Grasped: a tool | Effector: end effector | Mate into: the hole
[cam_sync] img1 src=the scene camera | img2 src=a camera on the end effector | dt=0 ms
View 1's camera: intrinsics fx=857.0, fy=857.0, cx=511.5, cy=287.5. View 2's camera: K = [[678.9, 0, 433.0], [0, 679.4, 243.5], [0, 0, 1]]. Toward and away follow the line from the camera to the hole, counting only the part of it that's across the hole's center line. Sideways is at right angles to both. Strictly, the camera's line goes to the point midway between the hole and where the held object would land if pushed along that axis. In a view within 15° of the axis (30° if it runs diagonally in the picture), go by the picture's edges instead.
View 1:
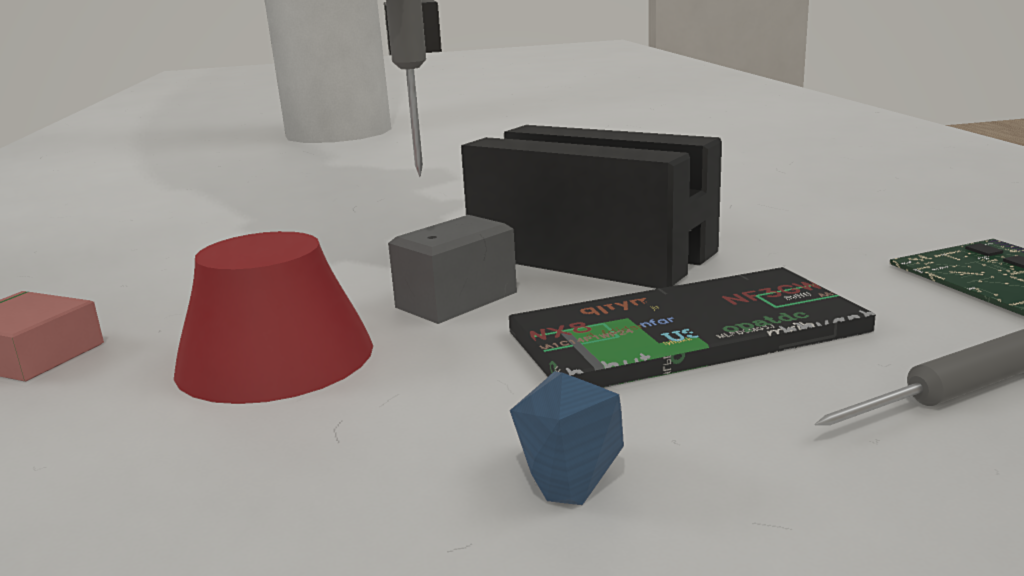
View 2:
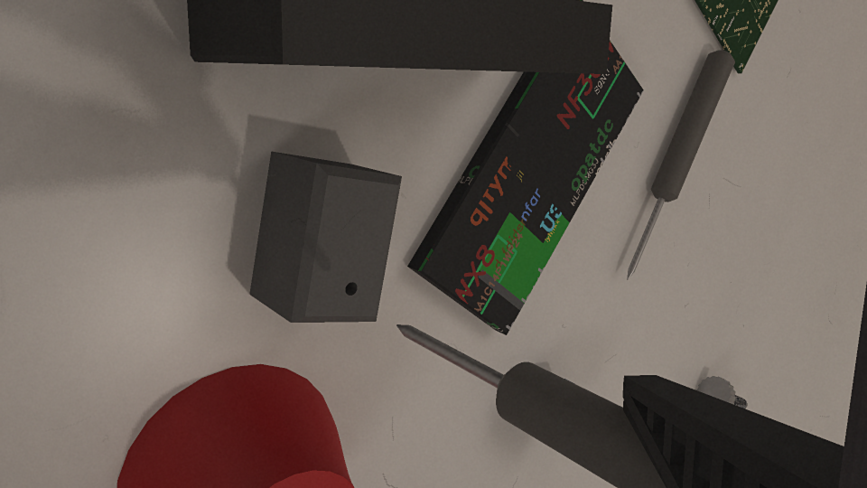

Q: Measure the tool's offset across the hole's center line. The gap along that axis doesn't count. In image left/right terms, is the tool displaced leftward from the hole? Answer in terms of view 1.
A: Yes
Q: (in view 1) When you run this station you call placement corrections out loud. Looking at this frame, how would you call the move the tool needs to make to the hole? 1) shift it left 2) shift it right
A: 2
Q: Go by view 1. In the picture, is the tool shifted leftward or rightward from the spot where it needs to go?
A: It's shifted leftward.
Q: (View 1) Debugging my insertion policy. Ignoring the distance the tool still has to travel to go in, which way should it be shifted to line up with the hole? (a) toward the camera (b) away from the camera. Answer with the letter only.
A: b
